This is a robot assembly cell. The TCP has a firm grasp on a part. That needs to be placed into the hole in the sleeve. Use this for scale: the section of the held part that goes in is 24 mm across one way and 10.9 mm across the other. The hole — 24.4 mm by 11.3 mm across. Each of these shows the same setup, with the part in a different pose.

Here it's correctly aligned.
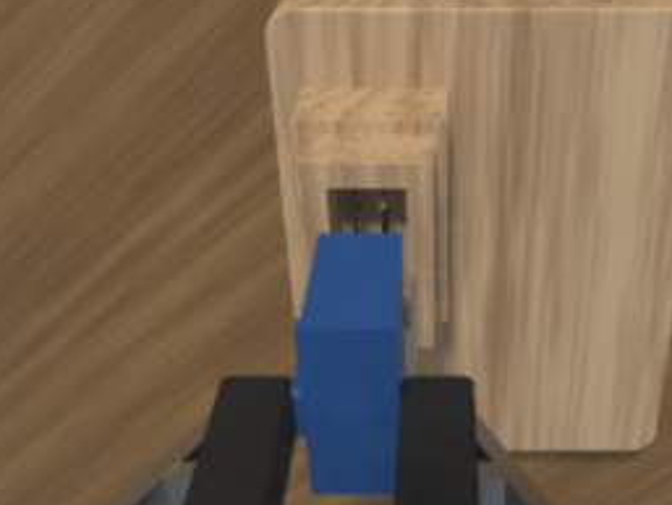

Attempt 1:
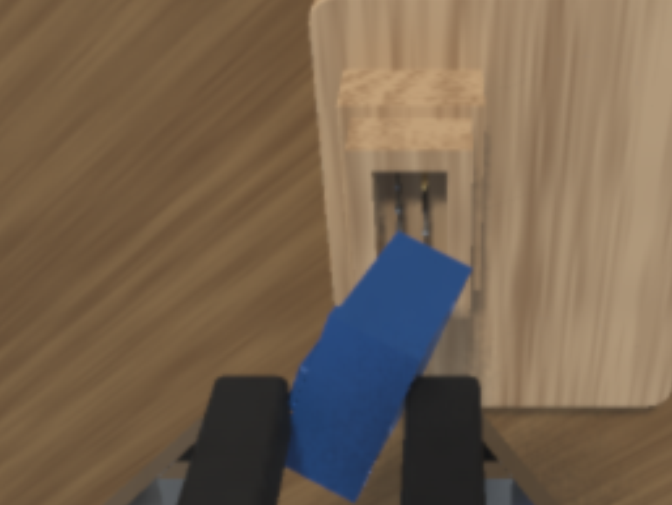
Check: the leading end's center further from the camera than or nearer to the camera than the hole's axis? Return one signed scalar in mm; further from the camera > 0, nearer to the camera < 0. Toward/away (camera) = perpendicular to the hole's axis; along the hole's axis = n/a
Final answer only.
-2.4
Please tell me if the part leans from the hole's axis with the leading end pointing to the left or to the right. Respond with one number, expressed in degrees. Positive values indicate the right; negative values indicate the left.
18
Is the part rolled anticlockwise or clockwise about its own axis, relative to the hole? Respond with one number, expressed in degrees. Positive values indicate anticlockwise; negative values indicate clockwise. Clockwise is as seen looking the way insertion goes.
-20
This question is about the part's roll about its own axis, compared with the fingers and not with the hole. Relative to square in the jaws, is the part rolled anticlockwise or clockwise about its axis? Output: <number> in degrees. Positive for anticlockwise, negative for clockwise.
-21

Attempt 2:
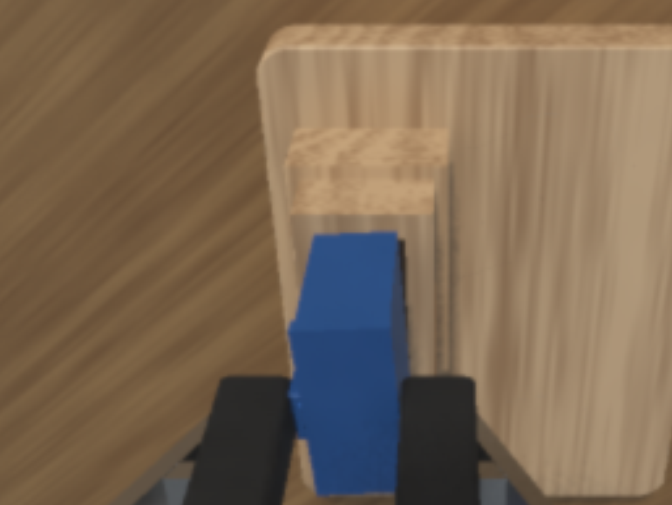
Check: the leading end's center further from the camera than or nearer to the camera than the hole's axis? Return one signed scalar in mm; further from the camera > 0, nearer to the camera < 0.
-2.2
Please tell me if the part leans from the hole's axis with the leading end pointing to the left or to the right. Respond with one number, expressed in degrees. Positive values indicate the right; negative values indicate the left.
0
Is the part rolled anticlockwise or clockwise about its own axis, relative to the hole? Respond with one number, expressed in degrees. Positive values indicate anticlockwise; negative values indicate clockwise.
3
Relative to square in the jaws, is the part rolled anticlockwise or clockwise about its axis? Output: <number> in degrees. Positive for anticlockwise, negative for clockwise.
3

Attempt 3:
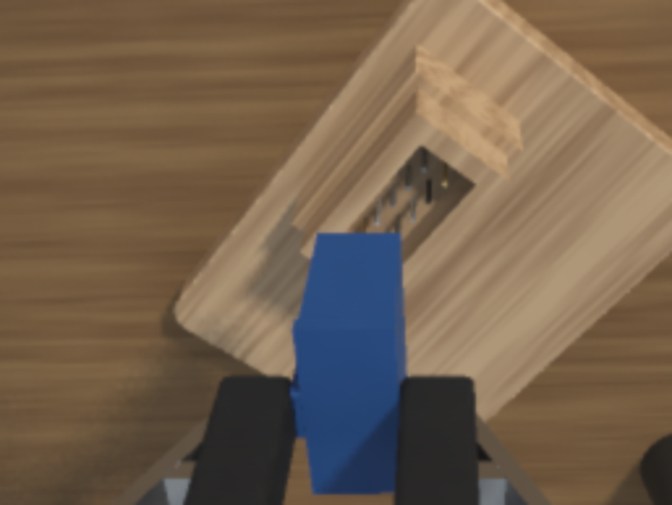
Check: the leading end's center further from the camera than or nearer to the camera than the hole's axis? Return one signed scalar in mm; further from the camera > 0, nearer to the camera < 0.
-1.4
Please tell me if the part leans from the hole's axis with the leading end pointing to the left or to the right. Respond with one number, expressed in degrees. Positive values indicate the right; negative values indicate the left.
0
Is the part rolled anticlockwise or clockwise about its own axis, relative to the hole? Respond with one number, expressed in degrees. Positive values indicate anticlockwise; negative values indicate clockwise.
39
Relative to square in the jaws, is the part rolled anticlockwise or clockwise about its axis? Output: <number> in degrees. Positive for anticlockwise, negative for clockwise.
1

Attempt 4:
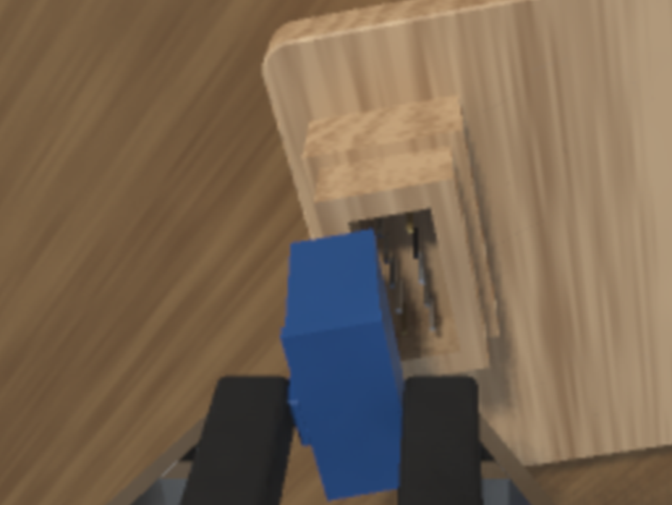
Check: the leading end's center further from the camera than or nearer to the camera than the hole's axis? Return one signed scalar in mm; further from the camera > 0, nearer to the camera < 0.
1.4
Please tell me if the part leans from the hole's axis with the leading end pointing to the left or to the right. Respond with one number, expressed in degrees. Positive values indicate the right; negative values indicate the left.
-4
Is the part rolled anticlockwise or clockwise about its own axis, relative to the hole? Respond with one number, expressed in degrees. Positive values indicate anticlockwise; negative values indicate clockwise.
-2
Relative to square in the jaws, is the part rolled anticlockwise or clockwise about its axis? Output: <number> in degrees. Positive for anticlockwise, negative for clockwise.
8
